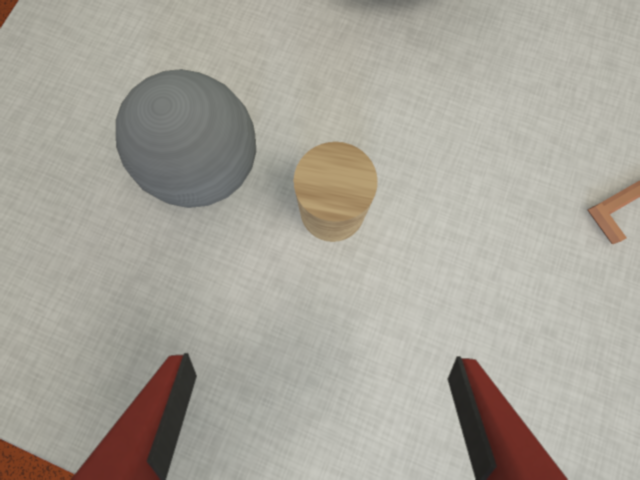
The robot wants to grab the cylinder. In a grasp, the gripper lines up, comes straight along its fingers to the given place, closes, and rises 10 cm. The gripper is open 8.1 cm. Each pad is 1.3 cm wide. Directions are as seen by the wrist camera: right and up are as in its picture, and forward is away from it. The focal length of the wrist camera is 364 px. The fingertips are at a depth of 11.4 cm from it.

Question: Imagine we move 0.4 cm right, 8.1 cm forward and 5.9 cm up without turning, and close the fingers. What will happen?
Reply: It's held firmly, and lifts cleanly.
